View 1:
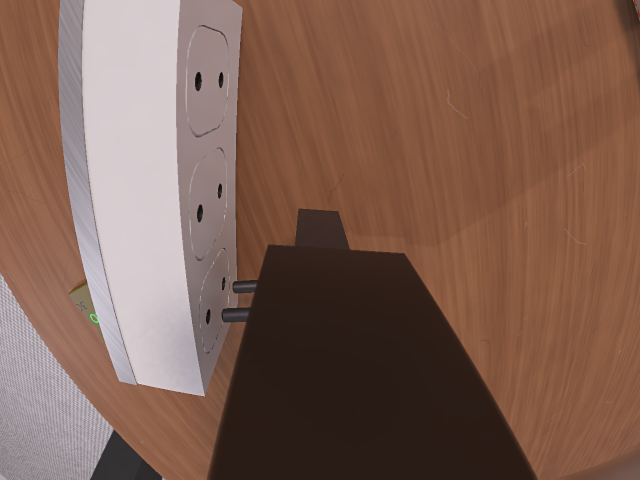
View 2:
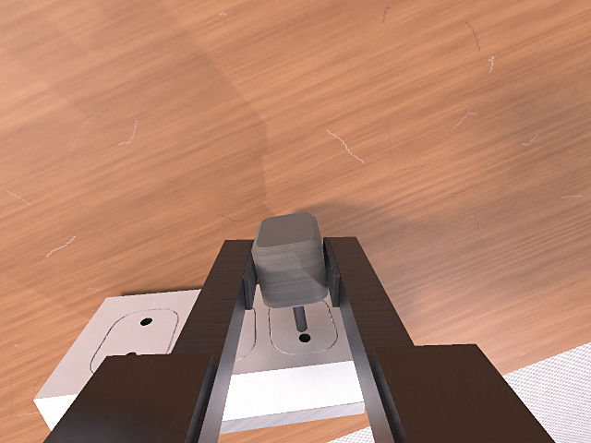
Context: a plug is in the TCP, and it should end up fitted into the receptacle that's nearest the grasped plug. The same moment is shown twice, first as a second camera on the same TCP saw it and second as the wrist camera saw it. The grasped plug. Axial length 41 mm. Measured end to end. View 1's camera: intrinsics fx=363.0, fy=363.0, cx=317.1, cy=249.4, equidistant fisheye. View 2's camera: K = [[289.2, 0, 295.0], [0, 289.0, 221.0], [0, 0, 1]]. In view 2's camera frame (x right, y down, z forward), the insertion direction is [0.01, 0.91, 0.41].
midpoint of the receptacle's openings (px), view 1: [216, 299]
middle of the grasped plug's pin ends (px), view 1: [228, 300]
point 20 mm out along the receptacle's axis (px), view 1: [276, 305]
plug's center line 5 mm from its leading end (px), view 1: [243, 299]
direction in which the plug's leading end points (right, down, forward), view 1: [-1.00, 0.07, -0.01]
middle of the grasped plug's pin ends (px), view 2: [301, 313]
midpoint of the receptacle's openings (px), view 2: [301, 321]
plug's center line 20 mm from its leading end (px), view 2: [294, 274]
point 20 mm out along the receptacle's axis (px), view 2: [301, 283]
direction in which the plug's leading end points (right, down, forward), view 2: [0.15, 0.92, 0.35]
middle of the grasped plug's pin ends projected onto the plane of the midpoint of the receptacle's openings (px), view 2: [301, 321]
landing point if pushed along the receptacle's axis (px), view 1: [216, 299]
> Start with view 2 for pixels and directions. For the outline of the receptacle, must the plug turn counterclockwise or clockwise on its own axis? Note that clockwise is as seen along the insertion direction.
counterclockwise
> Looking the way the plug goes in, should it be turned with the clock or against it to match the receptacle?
Against it
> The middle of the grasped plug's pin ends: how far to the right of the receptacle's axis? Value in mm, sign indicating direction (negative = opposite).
0.0
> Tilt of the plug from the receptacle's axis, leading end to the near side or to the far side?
near side
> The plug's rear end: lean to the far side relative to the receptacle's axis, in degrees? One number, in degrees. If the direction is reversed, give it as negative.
3
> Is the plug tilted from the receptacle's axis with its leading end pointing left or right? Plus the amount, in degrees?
8° right
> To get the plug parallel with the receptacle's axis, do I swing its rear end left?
no
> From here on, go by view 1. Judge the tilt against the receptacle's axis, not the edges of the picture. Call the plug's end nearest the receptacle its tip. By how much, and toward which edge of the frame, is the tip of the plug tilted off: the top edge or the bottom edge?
9° toward the bottom edge
